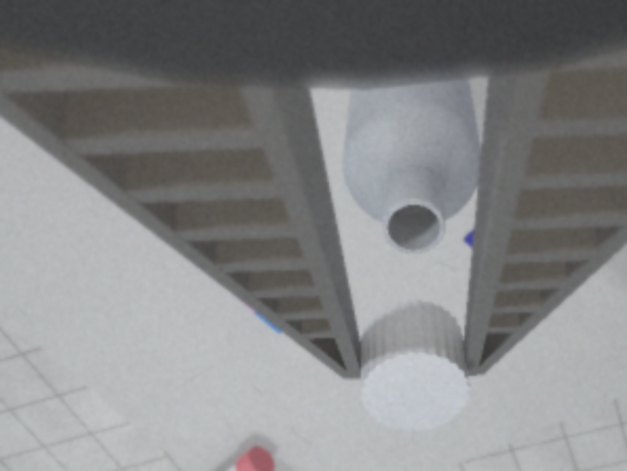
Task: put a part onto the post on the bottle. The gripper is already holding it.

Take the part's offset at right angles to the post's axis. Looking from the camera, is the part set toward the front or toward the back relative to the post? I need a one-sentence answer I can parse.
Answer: It is set toward the back.
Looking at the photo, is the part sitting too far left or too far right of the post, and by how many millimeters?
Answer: Too far left, 1.0 mm
